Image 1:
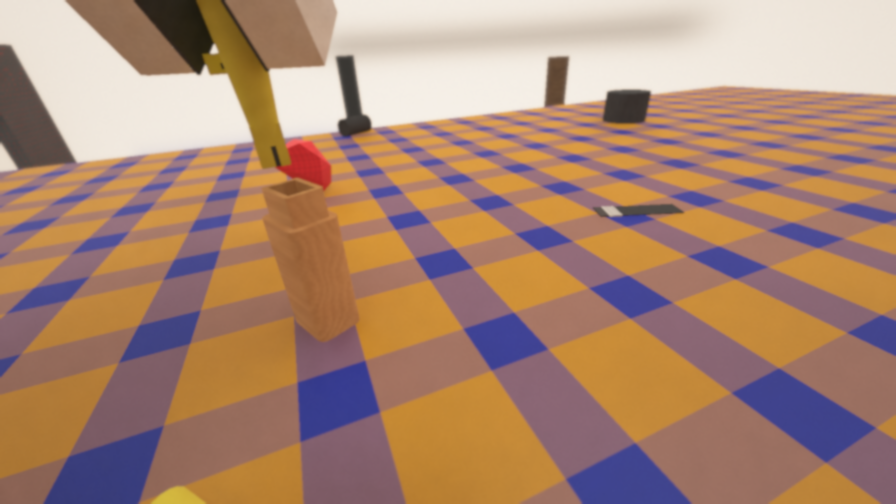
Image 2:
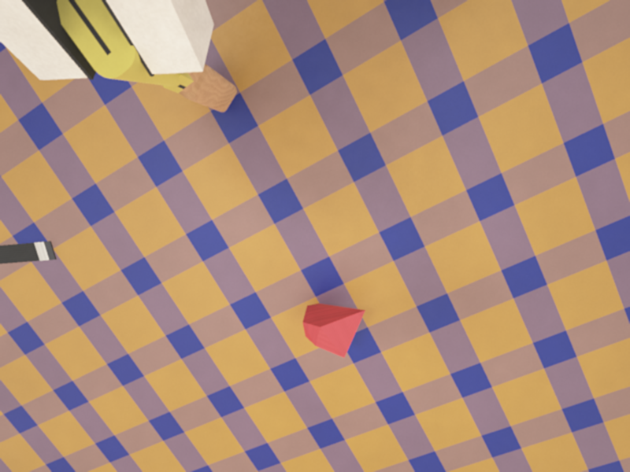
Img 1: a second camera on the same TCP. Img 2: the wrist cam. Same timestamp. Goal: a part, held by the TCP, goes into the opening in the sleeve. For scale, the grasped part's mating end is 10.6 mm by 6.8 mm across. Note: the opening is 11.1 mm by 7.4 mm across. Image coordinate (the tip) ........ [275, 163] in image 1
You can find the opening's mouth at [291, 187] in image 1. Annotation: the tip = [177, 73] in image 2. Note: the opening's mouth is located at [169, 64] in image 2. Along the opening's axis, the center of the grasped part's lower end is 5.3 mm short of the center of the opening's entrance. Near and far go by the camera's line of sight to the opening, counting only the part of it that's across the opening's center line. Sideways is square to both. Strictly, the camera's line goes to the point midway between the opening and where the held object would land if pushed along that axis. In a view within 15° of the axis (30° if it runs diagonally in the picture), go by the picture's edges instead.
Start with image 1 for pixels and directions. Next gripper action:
Roll the part 21° anticlockwise, as seen from its back end. Move the part 0.20 cm to the right and 0.61 cm toward the viewer. Then push it straight in.
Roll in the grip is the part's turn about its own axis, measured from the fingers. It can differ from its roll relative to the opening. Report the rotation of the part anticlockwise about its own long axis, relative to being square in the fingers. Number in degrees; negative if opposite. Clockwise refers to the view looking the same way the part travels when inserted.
31
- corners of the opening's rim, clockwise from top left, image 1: [267, 187], [294, 179], [315, 187], [288, 196]
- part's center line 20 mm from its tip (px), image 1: [250, 77]
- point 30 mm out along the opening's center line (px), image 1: [254, 53]
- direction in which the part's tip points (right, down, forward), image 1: [0.07, 0.88, 0.47]
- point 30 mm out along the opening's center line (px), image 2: [110, 31]
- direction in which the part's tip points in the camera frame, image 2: [0.06, -0.26, 0.97]
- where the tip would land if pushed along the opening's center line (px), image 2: [184, 77]
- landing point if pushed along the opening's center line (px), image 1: [281, 182]
